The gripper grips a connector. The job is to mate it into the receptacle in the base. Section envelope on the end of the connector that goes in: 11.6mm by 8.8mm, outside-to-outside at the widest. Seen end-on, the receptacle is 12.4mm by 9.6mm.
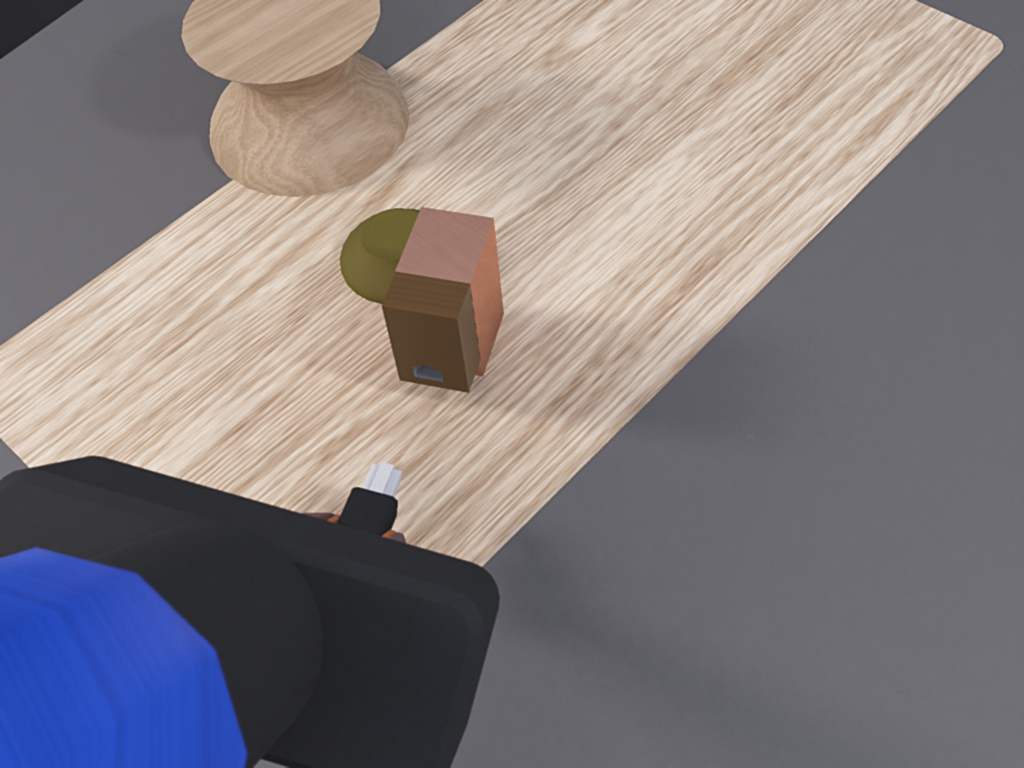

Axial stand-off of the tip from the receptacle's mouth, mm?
52 mm

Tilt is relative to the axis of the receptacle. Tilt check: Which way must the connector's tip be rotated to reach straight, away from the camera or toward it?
The tip must be rotated 12° toward the camera.

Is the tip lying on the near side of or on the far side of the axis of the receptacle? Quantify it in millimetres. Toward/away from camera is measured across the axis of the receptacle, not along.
6 mm to the near side

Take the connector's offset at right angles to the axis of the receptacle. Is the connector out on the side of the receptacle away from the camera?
No

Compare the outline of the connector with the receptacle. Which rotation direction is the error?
Clockwise

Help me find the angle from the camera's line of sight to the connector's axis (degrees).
52

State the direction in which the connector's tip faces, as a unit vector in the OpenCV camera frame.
[0.22, -0.68, 0.70]

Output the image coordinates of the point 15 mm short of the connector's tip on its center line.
x=374, y=501

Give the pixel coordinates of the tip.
x=386, y=472

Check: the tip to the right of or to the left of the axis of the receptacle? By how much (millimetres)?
2 mm left

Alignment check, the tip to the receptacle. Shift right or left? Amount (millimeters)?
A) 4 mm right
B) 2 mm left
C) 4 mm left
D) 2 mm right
D

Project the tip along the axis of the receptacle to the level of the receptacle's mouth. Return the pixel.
x=426, y=364
